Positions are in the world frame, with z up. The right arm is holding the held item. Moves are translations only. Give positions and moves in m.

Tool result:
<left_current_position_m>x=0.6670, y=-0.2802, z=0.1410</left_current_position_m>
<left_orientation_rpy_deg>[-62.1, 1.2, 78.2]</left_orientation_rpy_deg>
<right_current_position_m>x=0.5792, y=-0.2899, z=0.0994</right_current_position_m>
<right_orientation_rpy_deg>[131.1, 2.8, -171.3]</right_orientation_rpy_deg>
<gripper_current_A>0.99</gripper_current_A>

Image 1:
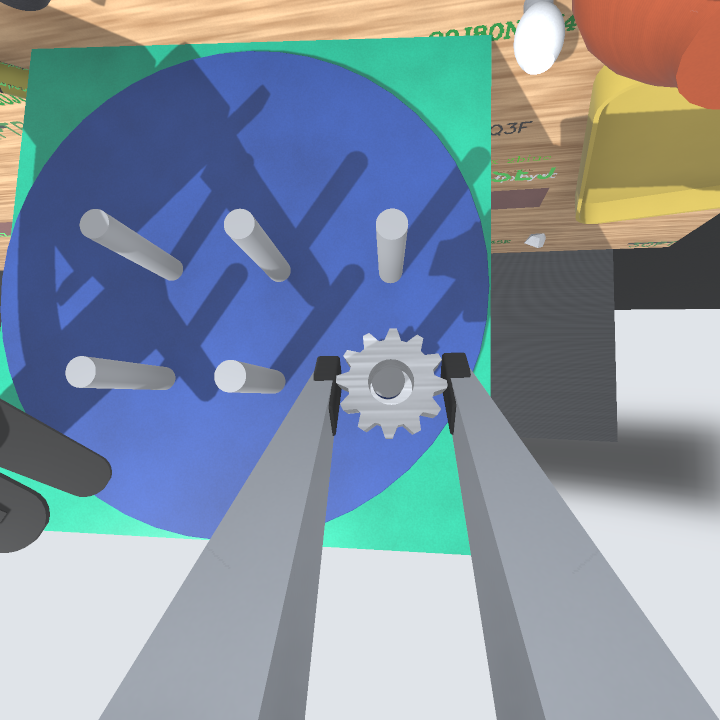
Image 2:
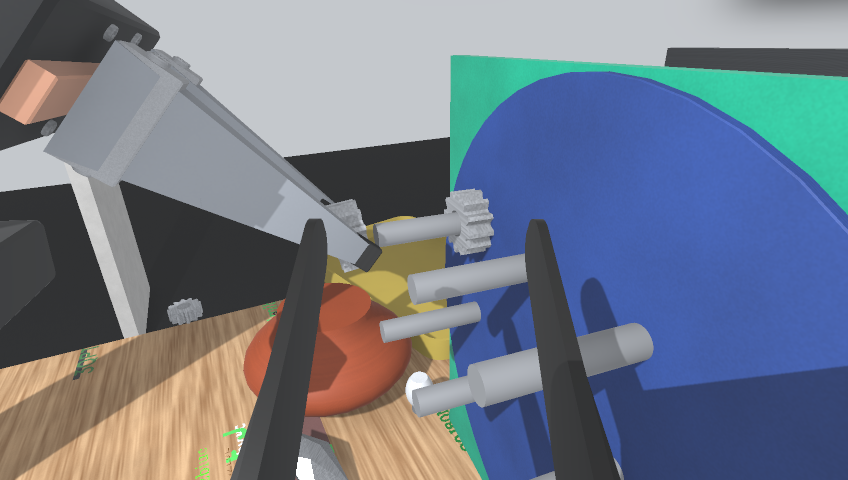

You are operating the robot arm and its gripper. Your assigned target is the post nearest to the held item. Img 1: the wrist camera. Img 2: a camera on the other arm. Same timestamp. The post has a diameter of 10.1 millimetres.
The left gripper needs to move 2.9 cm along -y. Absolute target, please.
x=0.6670, y=-0.3092, z=0.1410
